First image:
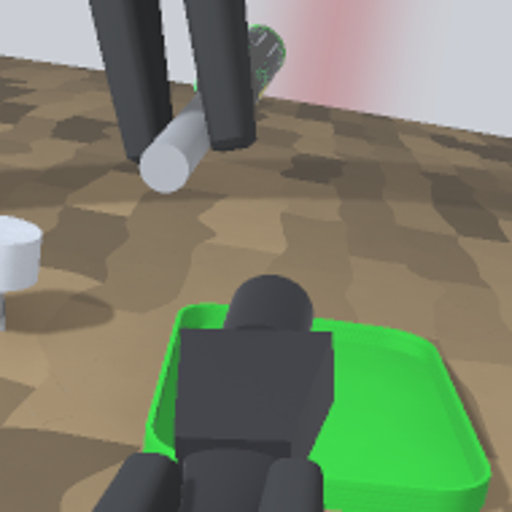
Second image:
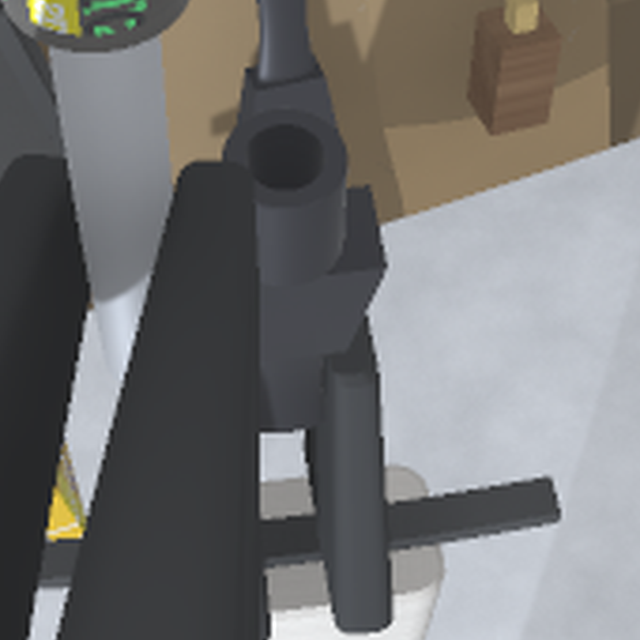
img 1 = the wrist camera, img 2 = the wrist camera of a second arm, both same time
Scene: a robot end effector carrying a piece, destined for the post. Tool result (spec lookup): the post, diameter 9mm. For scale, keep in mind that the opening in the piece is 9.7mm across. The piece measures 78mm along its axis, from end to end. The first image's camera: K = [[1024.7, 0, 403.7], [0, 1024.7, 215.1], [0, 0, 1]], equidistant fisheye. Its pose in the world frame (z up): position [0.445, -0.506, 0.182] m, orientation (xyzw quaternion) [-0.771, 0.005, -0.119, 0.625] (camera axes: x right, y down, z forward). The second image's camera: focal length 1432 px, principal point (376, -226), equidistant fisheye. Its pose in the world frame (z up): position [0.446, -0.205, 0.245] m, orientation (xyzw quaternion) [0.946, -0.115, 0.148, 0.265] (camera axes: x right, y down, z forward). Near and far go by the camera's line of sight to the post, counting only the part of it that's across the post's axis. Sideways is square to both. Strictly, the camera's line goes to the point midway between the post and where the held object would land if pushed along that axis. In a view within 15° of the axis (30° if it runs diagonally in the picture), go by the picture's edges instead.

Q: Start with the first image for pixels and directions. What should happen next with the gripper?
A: Move the piece 28.7 mm left and 14.2 mm closer to the camera. Then guide it straight on.

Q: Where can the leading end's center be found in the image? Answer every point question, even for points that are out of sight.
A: (272, 311)

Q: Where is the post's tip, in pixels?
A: (163, 168)

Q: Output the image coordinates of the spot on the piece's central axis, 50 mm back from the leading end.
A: (229, 479)

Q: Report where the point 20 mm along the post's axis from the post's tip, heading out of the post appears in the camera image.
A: (133, 206)

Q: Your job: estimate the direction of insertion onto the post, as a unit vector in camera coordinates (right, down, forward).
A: [0.02, -0.35, 0.94]

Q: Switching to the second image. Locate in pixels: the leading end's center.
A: (284, 157)

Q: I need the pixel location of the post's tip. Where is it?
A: (145, 353)

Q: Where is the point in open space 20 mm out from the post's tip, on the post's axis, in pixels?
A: (157, 431)

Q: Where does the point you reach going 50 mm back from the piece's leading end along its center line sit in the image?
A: (286, 342)

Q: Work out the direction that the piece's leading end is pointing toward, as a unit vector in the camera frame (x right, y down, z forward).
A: [0.05, -0.76, -0.65]

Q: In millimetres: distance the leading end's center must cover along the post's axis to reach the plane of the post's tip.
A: 2.0 mm

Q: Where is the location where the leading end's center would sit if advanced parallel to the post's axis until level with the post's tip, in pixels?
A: (285, 147)

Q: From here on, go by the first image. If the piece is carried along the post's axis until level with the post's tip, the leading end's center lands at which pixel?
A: (273, 306)
